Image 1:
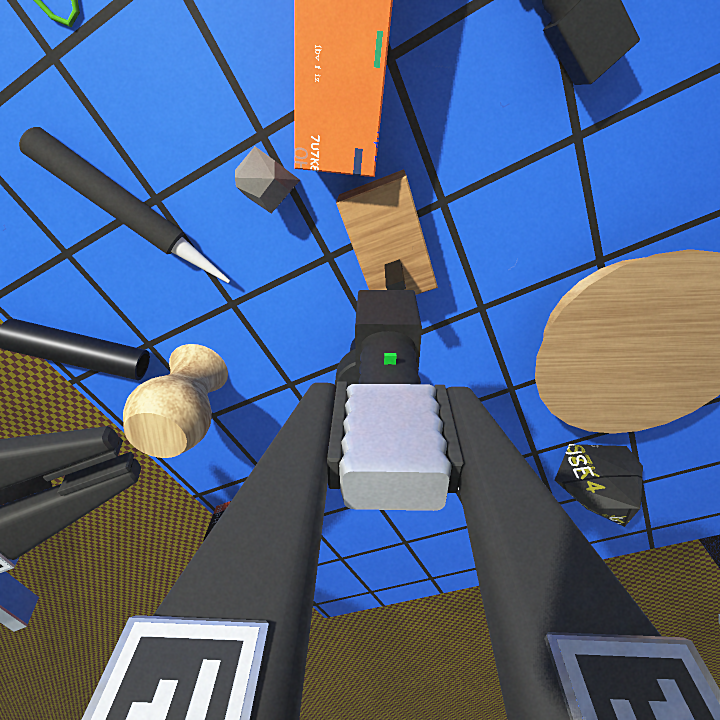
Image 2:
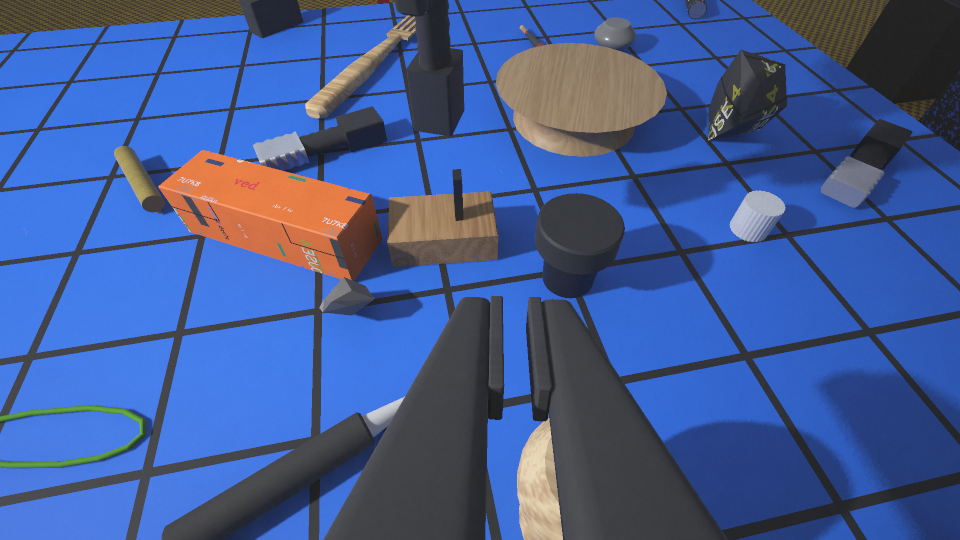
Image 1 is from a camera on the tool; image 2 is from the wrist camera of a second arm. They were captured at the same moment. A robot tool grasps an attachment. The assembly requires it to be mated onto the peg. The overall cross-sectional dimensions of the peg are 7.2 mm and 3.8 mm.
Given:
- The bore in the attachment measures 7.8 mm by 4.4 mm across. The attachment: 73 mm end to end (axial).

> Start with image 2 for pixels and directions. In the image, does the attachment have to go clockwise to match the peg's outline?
No.
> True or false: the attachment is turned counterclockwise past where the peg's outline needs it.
False
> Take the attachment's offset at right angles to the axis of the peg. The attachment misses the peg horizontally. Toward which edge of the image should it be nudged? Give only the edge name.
right
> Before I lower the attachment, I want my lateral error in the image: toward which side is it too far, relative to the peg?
The left.
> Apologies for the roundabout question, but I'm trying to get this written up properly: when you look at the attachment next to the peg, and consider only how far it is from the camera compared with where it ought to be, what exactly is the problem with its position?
It's too close to the camera
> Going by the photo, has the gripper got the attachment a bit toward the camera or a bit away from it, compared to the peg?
A bit toward the camera, 3.0 mm.
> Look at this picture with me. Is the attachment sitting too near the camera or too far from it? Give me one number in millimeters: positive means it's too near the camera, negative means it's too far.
+3.0 mm
